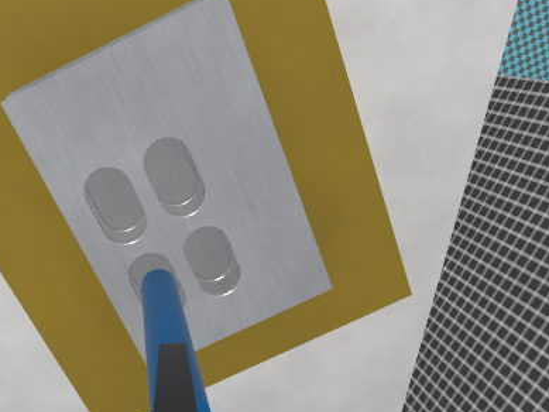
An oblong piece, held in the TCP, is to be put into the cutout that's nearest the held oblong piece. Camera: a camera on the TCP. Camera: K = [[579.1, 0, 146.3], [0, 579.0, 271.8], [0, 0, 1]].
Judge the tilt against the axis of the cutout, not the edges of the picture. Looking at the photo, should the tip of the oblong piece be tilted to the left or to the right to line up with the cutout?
To the left.
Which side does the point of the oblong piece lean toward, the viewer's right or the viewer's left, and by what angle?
The viewer's right, 2°
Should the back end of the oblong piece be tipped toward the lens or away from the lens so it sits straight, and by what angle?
Away from the lens, 8°
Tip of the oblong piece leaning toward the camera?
No
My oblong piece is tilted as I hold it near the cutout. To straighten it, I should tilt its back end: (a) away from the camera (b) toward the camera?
a
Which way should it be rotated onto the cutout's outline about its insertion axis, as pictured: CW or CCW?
CCW
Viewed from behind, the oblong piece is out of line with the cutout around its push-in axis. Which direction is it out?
Clockwise
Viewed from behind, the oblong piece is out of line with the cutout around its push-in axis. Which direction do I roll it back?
Counterclockwise
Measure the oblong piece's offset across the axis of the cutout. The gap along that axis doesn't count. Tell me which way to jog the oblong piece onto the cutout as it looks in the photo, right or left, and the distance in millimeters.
Right, 0.9 millimeters
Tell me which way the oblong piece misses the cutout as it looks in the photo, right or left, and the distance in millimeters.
Left, 0.9 millimeters
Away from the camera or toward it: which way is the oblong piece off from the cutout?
away
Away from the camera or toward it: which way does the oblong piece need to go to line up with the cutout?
toward
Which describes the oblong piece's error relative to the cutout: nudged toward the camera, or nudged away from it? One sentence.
It's nudged away from the camera.
